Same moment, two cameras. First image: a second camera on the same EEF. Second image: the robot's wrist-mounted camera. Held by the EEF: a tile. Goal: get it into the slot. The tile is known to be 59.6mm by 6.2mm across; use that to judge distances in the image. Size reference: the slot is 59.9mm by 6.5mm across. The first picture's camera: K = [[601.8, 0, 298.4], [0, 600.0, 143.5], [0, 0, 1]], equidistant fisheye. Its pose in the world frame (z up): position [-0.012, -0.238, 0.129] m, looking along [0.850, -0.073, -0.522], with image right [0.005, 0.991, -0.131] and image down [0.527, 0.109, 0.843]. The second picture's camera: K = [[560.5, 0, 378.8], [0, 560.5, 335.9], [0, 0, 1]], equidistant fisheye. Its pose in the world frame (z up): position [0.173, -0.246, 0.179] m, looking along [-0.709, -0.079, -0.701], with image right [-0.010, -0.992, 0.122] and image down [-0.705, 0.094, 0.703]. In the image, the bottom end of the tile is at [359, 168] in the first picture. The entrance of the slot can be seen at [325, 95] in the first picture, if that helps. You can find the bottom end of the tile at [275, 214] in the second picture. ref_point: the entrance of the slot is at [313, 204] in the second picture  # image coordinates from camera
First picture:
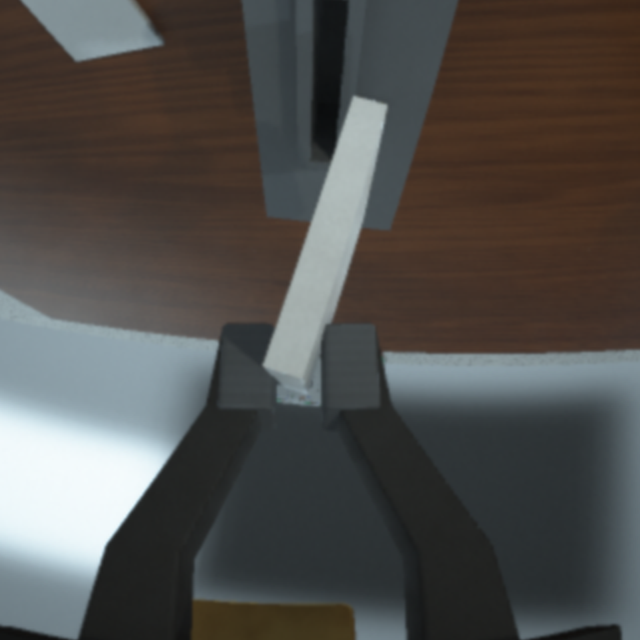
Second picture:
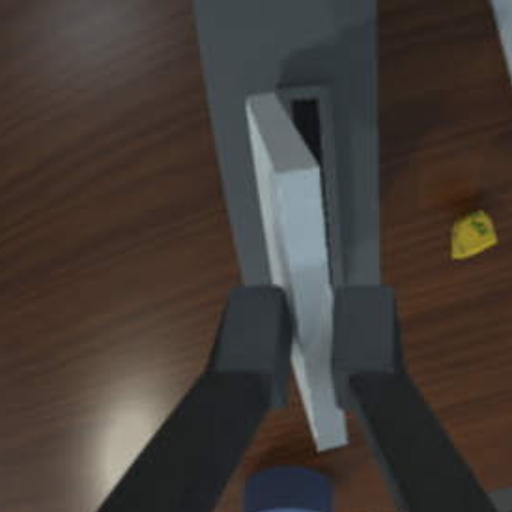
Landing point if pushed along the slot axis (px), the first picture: [364, 116]
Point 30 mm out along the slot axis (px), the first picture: [309, 217]
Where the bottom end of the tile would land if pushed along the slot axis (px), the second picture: [276, 186]
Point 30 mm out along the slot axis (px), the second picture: [317, 273]
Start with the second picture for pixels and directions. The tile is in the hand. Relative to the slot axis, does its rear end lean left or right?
Right
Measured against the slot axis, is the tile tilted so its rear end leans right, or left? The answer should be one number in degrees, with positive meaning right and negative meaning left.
+9.9
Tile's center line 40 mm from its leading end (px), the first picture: [303, 344]
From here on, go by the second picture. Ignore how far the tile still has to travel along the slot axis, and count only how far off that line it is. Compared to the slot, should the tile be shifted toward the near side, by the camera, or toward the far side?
Toward the far side, 5.7 mm.
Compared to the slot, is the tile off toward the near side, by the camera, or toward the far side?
Toward the near side, 5.7 mm.
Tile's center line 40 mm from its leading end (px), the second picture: [307, 308]
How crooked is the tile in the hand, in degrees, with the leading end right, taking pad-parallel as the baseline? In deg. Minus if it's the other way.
-18.0
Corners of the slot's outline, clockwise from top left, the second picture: [291, 100], [318, 98], [332, 288], [311, 290]
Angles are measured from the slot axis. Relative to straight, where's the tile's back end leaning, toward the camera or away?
It's leaning toward the camera.
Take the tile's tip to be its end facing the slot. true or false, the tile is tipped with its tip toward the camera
false
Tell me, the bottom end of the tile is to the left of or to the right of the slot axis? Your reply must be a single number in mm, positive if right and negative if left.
-9.8
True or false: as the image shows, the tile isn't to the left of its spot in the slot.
False
